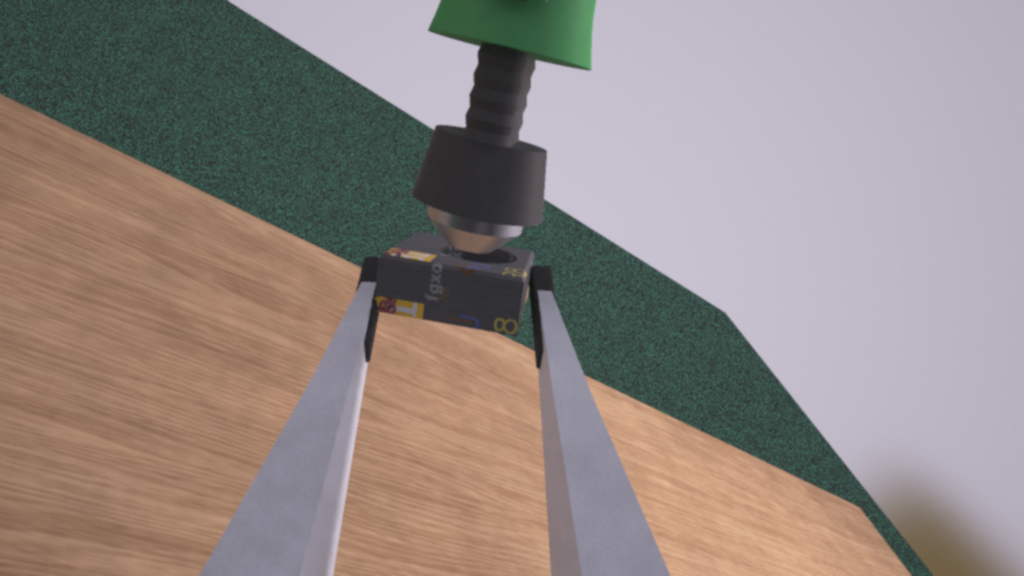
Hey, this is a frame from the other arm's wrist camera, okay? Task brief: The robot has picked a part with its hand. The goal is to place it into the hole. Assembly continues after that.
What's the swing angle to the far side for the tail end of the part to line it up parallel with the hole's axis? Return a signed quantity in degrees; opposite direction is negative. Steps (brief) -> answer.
Tip at [469, 245]
50 mm back along its center line: [515, 27]
If it were straight, that would be at [498, 25]
The difference has a component of 1.6 px to the near side
At about 0.62 px/mm, that's 1.6 / 0.62 = 2.6 mm
Its tail end leans asin(2.6 / 50) = 3° that way, so its tip points to the far side
So: 3
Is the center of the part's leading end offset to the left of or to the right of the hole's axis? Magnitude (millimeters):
left, 2.5 mm
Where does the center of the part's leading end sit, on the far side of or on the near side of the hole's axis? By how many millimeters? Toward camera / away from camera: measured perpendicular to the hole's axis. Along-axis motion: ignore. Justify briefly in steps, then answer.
Tip at [469, 245], hole at [478, 253]
Gap along the axis ≈ 8.6 mm
Pushed straight in, it lands at [465, 279]
Its miss has a component of 27.9 px to the near side
Scale that way ≈ 0.88 px/mm
Offset = 27.9 / 0.88 = 31.7 mm
So: near side, 31.7 mm
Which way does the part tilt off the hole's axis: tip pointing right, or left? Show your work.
Tip at [469, 245]
50 mm back along its center line: [515, 27]
If it were straight, that would be at [498, 25]
The difference has a component of 16.5 px right
At about 4.59 px/mm, that's 16.5 / 4.59 = 3.6 mm
Its tail end leans asin(3.6 / 50) = 4° that way, so its tip points left
So: left
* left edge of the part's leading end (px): [446, 240]
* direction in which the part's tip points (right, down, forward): [-0.22, 0.92, 0.32]
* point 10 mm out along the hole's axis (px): [482, 219]
